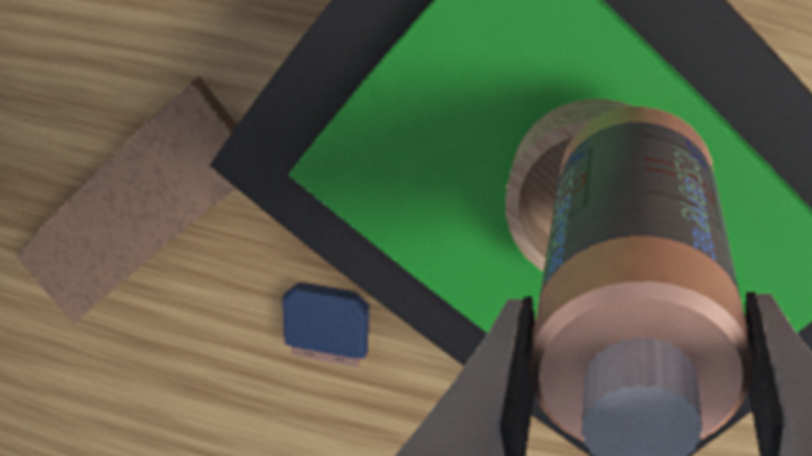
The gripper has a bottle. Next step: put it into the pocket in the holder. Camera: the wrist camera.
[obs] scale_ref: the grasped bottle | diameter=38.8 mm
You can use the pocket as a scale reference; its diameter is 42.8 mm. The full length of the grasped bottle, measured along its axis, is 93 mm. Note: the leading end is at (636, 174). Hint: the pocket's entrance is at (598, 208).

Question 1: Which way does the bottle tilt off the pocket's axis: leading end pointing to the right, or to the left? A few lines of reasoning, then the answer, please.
Leading end at (636, 174)
50 mm back along its center line: (639, 282)
If it were straight, that would be at (648, 272)
The difference has a component of 9.4 px to the left
At about 4.96 px/mm, that's 9.4 / 4.96 = 1.9 mm
Its rear end leans asin(1.9 / 50) = 2° that way, so its leading end points to the right
=> Right
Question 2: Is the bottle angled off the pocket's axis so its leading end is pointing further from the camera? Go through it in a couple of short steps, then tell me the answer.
If it were straight, the bottle would be seen about 23° from end-on
It's seen about 26° from end-on
Its rear end leans 26 - 23 = 3° further from the camera, so its leading end points nearer to the camera
=> No
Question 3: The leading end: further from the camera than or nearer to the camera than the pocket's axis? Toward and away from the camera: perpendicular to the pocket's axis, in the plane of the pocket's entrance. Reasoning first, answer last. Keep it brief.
Leading end at (636, 174), pocket at (598, 208)
Gap along the axis ≈ 5.3 mm
Pushed straight in, it lands at (635, 166)
Its miss has a component of 39.5 px nearer to the camera
Scale that way ≈ 3.44 px/mm
Offset = 39.5 / 3.44 = 11.5 mm
=> Nearer
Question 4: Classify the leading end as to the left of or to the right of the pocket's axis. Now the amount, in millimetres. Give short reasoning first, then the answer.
Leading end at (636, 174), pocket at (598, 208)
Gap along the axis ≈ 5.3 mm
Pushed straight in, it lands at (635, 166)
Its miss has a component of 40.0 px to the right
Scale that way ≈ 3.77 px/mm
Offset = 40.0 / 3.77 = 10.6 mm
=> 10.6 mm right
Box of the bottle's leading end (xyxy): [569, 111, 703, 232]
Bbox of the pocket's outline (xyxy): [518, 133, 677, 276]
